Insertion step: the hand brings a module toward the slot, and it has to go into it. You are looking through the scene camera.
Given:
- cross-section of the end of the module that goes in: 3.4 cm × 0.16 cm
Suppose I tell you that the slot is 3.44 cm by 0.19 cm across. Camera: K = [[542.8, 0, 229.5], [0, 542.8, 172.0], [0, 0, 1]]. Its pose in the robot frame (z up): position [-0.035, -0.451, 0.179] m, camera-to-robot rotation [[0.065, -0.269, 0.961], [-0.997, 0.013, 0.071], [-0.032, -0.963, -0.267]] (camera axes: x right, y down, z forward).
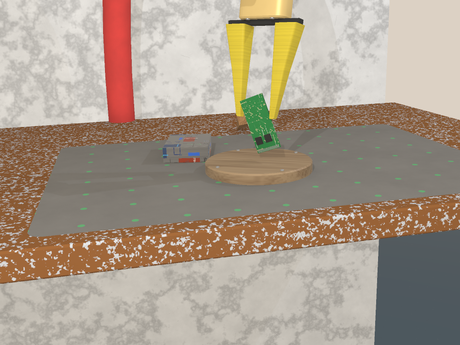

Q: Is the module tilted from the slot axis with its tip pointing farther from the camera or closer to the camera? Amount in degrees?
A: Closer, 8 degrees
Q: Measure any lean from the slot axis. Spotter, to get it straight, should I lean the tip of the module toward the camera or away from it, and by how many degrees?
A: Away from the camera, 8°
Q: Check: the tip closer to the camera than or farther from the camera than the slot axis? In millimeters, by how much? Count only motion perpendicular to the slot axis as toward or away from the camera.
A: Can't tell exactly from this view: somewhere between 6 mm closer and 15 mm farther. I'd look again from closer, or from another side.
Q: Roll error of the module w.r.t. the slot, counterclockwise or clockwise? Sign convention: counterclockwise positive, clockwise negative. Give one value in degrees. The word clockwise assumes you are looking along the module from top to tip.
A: -18
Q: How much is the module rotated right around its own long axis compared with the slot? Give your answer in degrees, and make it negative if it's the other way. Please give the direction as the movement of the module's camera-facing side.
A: -18
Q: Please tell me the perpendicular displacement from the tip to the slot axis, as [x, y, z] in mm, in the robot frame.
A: [1.3, 15.4, 0.0]
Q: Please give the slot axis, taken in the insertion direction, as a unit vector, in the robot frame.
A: [0.00, 0.00, -1.00]
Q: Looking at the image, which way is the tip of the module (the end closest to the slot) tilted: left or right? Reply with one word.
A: right
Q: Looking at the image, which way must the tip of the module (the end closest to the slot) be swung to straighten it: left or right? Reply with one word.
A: left
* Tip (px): (269, 150)
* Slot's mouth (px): (257, 160)
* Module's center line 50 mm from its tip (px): (255, 111)
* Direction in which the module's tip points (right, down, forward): [0.34, 0.94, 0.10]
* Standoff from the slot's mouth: 13 mm
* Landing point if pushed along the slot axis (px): (269, 160)
